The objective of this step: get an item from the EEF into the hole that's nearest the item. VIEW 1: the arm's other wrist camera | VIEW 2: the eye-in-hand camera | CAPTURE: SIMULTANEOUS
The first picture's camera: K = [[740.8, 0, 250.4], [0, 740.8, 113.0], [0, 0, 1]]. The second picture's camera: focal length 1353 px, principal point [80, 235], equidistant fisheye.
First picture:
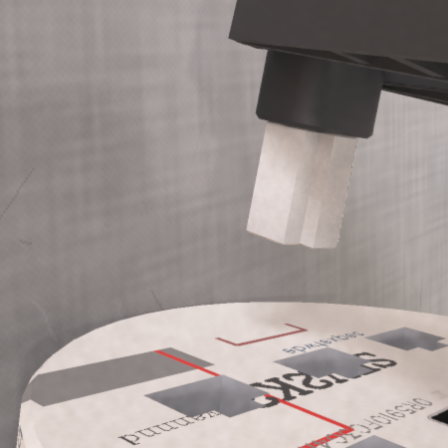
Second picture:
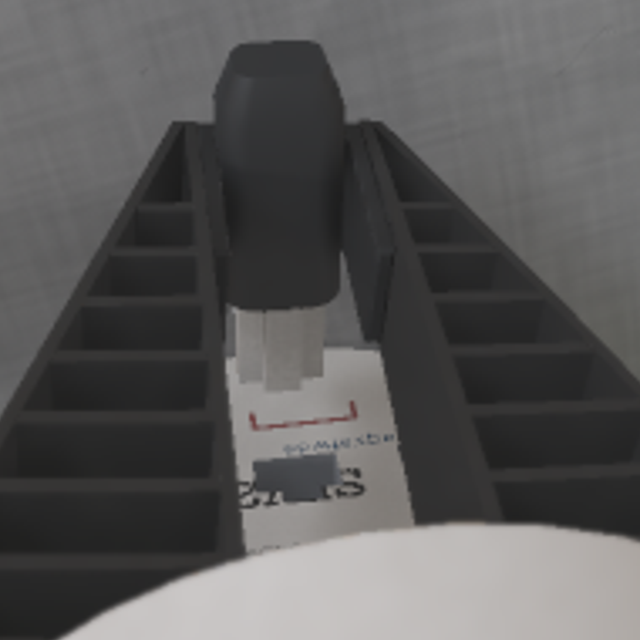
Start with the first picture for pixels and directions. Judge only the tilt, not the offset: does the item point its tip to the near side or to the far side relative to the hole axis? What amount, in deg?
Far side, 2.6°

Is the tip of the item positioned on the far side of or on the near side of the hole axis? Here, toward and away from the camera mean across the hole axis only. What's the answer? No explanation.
Far side

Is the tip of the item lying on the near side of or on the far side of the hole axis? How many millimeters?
Far side, 2.2 mm

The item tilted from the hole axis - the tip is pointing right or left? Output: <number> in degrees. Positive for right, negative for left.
-5.5

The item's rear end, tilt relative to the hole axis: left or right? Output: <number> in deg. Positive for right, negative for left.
5.5

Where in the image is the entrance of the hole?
[323, 361]

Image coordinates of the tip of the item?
[292, 238]

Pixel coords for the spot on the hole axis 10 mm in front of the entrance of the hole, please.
[330, 284]

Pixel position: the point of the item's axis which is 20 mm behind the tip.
[320, 92]

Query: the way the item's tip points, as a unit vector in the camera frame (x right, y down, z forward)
[-0.19, 0.98, 0.03]

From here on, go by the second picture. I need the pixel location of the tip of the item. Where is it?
[278, 365]

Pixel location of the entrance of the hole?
[296, 472]

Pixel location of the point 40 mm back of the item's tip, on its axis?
[278, 124]

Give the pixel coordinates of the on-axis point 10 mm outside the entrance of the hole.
[295, 419]

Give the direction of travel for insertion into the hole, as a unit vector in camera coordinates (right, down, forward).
[0.11, 0.85, 0.52]

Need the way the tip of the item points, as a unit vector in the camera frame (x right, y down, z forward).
[0.09, 0.79, 0.60]

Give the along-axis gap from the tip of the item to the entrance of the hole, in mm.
15.2 mm

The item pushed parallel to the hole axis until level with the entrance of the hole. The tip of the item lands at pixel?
[281, 448]

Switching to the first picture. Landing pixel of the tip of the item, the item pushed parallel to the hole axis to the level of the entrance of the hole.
[281, 351]
